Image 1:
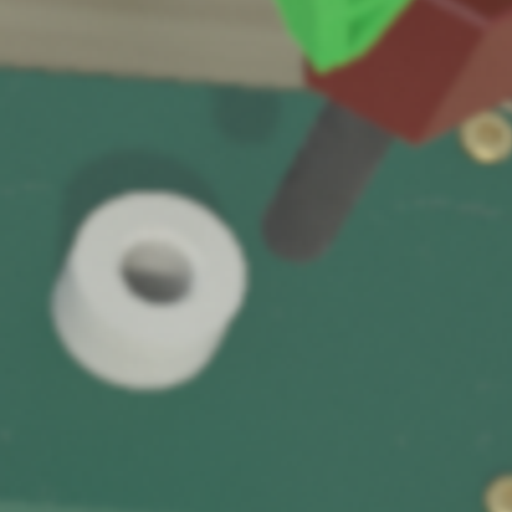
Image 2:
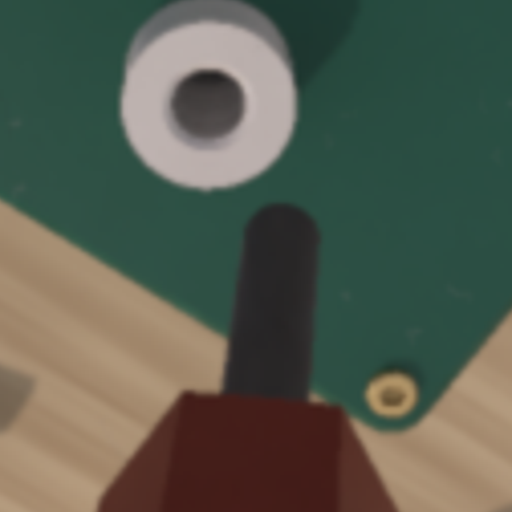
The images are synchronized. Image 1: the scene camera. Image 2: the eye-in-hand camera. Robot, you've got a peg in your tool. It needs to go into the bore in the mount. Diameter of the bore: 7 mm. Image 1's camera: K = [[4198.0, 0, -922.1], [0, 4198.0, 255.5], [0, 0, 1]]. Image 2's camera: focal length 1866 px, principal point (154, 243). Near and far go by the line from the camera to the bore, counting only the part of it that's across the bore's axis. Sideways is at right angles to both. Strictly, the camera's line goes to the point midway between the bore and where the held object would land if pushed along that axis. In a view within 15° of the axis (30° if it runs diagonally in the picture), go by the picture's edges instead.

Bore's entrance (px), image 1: (159, 267)
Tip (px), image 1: (296, 229)
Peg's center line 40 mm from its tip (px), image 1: (404, 43)
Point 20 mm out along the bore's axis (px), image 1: (209, 166)
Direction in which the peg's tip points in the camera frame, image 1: [0.05, 0.38, 0.93]
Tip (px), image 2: (281, 237)
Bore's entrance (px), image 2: (208, 106)
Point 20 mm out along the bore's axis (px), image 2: (209, 183)
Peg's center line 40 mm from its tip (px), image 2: (254, 494)
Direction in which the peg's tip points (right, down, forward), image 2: [0.11, -0.43, 0.90]
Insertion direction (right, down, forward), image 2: [0.02, -0.38, 0.92]
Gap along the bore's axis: 14 mm
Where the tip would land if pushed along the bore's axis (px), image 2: (275, 180)
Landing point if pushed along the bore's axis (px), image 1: (258, 299)
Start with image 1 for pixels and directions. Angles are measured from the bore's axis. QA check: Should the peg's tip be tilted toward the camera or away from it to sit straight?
The tip should be tilted 6° toward the camera.
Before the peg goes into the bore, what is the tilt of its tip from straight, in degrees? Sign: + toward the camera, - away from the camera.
-6°
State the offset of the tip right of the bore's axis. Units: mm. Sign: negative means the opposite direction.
9
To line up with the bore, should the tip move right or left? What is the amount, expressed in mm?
Left, 9 mm
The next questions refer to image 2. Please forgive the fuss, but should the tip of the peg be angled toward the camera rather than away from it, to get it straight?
No
